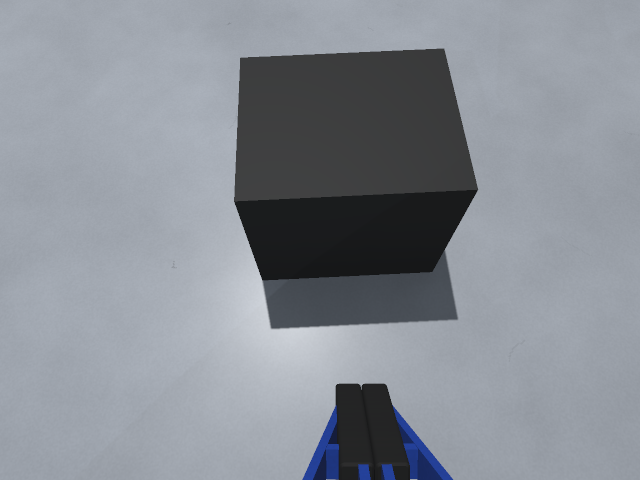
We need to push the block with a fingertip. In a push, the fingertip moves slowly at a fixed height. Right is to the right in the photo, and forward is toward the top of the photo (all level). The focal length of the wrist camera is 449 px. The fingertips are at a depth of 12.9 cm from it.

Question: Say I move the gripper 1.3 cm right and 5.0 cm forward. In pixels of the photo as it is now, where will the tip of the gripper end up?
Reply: (394, 241)

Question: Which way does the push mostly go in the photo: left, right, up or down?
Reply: up

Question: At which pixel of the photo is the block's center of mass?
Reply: (345, 174)

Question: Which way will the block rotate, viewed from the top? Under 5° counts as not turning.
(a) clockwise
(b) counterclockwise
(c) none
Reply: b

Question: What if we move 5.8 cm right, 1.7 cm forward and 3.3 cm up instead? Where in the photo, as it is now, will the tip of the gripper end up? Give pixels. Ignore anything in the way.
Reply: (614, 304)
